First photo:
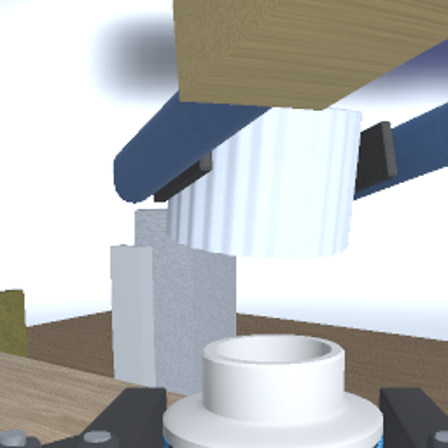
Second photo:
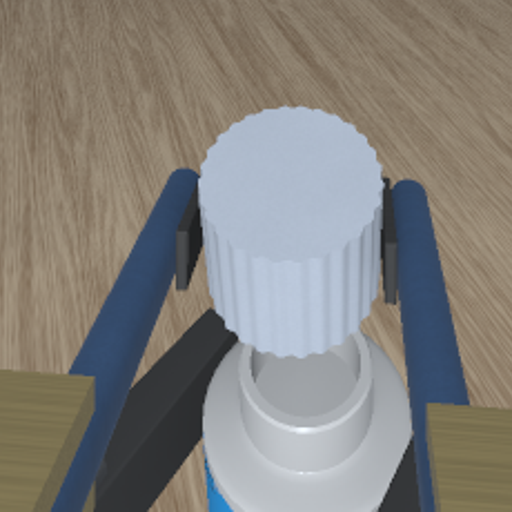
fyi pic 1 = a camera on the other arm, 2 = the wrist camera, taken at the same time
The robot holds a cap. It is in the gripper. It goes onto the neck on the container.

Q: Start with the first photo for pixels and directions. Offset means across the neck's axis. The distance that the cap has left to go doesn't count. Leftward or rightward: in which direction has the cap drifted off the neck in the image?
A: Leftward

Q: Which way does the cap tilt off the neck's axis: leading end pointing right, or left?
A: Left

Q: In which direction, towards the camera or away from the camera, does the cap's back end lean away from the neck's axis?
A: Towards

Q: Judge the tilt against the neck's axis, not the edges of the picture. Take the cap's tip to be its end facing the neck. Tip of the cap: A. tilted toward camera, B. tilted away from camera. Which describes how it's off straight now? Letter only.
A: B

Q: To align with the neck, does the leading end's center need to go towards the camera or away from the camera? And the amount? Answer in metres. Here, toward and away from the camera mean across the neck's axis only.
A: 0.0010 m towards

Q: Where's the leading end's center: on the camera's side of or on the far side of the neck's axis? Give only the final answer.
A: Far side
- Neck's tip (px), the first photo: x=273, y=348
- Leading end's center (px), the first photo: x=257, y=237
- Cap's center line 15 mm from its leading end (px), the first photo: x=263, y=165
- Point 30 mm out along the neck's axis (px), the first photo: x=273, y=205
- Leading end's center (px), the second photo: x=293, y=266
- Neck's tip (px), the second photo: x=305, y=359
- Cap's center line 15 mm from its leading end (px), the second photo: x=292, y=219
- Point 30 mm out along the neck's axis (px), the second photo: x=303, y=250
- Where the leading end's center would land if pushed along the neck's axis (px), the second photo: x=295, y=348
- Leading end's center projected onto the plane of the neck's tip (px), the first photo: x=257, y=347

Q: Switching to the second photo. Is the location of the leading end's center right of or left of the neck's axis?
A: Left
